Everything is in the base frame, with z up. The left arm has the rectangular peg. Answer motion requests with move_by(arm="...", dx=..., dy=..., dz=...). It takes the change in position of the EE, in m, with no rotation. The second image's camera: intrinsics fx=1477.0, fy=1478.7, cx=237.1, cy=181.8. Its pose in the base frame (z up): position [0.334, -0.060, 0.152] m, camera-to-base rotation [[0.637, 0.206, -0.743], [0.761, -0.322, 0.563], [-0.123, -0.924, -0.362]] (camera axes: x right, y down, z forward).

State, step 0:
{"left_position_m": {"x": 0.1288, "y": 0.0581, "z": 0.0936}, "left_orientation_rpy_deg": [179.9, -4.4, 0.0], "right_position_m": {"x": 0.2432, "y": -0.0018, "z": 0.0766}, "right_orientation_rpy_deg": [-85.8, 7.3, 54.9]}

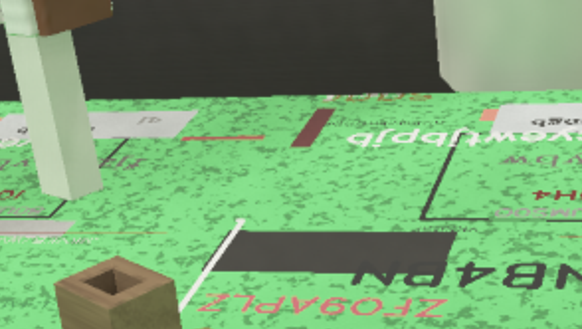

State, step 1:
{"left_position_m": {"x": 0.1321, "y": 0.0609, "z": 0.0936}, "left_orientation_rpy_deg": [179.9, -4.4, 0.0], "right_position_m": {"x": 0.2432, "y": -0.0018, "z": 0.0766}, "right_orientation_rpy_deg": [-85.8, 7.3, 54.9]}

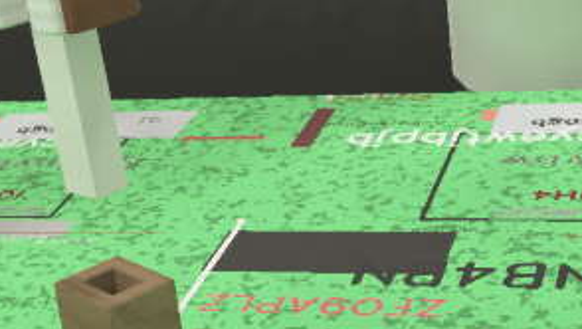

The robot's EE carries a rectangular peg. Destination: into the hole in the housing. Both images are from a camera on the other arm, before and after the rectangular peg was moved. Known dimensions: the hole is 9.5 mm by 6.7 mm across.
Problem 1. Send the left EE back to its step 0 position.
move_by(arm="left", dx=-0.0033, dy=-0.0028, dz=0.0000)
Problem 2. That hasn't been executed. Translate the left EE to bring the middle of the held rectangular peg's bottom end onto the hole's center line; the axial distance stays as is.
move_by(arm="left", dx=0.0000, dy=0.0000, dz=0.0000)
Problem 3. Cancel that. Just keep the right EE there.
move_by(arm="right", dx=0.0000, dy=0.0000, dz=0.0000)
